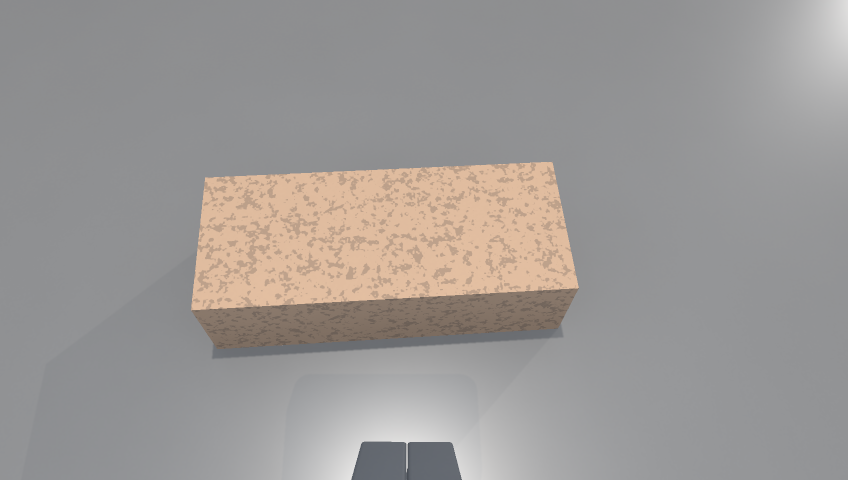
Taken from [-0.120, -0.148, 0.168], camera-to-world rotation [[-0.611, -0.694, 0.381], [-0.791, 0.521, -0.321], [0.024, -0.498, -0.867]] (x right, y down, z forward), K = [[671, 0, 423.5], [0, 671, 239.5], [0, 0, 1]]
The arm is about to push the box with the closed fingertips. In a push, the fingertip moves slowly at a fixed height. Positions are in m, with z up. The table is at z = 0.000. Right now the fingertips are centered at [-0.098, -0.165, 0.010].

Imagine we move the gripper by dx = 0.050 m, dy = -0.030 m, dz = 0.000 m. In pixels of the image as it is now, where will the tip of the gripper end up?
[385, 253]

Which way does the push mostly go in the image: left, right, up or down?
up

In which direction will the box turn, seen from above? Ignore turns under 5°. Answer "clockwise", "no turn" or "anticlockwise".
no turn

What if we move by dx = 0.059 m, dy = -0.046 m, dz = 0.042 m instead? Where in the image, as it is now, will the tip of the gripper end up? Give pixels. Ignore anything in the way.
[414, 97]
